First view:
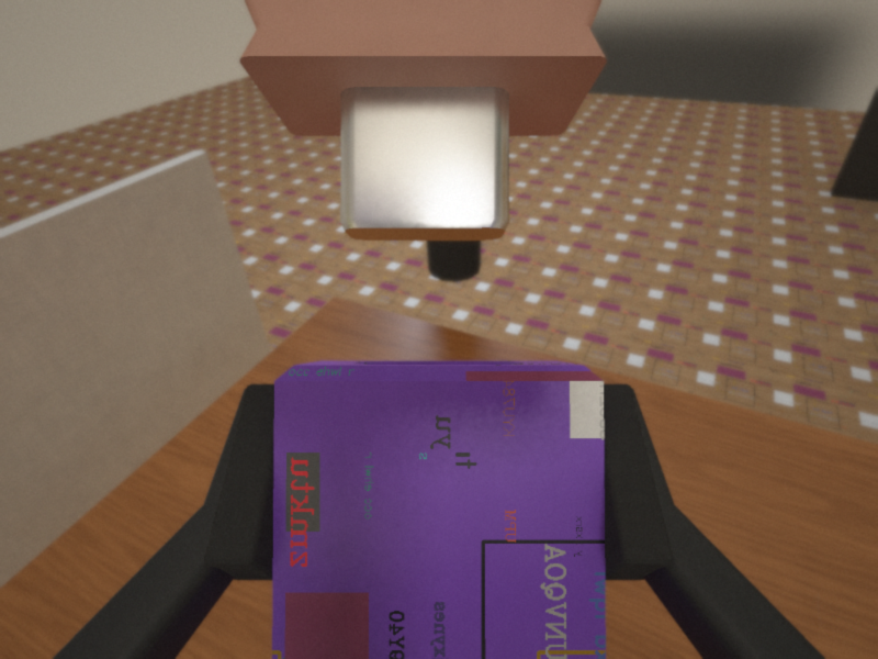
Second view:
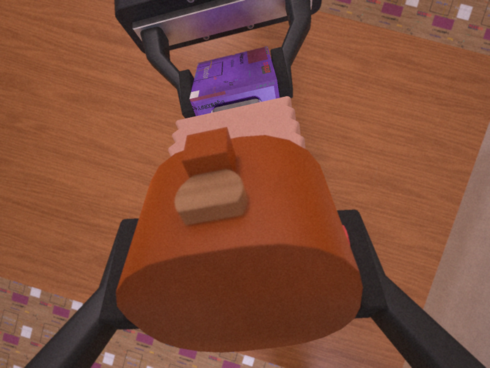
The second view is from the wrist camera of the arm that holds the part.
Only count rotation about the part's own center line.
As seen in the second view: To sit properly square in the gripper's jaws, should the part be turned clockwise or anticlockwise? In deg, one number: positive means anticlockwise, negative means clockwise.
-11
